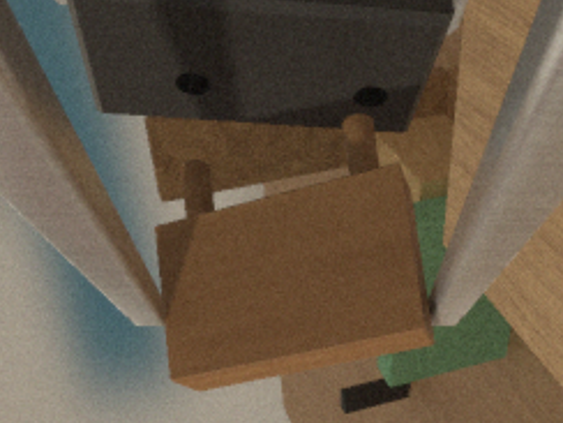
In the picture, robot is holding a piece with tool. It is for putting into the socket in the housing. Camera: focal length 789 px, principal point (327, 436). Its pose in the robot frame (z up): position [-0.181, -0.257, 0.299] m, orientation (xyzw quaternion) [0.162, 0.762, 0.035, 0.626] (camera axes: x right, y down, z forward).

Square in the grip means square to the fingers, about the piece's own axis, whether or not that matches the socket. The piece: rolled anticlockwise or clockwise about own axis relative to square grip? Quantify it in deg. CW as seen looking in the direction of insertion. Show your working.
Across its leading end, its midline runs from (182, 168) to (371, 116)
Square in the fingers, that would run from (173, 155) to (373, 131)
So it's rolled about 17° anticlockwise
Final answer: 17° anticlockwise
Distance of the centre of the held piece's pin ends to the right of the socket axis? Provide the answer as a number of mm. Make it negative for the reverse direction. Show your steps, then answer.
Leading end at (273, 143), socket at (283, 90)
Gap along the axis ≈ 7.3 mm
Pushed straight in, it lands at (274, 107)
Its miss has a component of 9.1 px to the left
Scale that way ≈ 5.43 px/mm
Offset = 9.1 / 5.43 = 1.7 mm
Final answer: -1.7
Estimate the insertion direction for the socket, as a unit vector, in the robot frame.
[-0.03, -0.96, -0.29]
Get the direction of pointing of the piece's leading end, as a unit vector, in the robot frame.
[-0.03, -0.99, -0.16]
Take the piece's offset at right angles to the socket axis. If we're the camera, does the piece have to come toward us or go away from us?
toward us
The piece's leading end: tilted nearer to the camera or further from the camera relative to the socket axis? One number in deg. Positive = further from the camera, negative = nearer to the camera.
-1
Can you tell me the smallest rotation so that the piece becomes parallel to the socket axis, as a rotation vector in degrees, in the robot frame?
[7, 0, 0]
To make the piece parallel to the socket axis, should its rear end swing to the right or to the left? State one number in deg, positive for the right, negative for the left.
-7
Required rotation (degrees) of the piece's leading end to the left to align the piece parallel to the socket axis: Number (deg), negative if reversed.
-7
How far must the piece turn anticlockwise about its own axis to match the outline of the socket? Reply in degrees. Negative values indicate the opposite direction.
-23
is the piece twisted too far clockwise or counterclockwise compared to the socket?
counterclockwise
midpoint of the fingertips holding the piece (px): (296, 315)
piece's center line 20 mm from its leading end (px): (286, 244)
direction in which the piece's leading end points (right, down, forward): [-0.13, -0.98, 0.16]
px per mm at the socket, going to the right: 5.5
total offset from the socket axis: 5.6 mm
